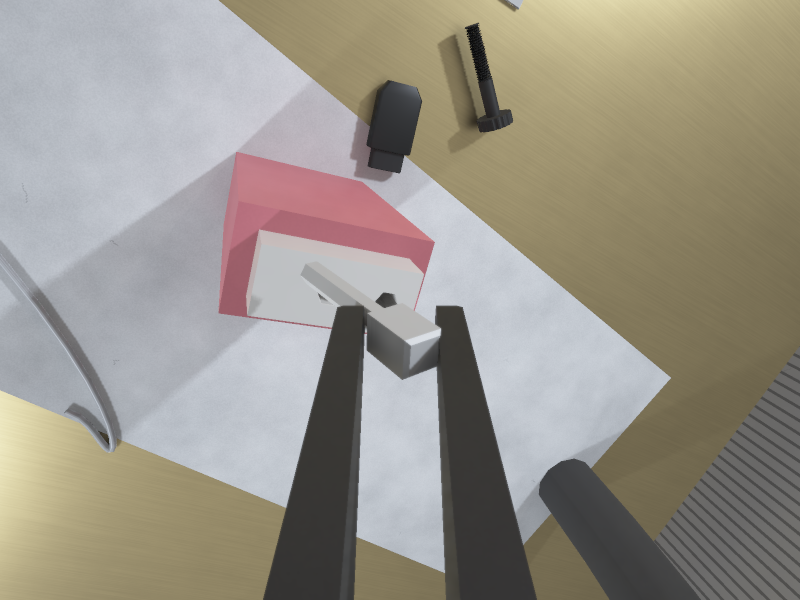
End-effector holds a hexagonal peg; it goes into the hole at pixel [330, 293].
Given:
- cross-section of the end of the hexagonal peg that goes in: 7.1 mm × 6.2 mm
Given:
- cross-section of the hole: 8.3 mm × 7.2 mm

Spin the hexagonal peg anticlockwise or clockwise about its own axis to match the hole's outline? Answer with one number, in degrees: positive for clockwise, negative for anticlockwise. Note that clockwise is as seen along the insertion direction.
15
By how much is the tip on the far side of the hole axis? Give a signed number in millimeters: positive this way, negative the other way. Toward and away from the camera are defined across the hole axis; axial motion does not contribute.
-13.4
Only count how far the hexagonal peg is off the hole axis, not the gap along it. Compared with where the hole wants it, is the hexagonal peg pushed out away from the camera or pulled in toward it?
Pulled in
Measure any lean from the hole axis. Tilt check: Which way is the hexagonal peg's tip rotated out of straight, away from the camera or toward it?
The tip is rotated 12° toward the camera.
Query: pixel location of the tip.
(311, 272)
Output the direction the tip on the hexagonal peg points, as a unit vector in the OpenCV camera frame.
[-0.59, -0.39, 0.71]
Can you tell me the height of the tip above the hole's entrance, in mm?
11.8
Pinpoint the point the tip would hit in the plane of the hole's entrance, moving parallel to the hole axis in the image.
(306, 259)
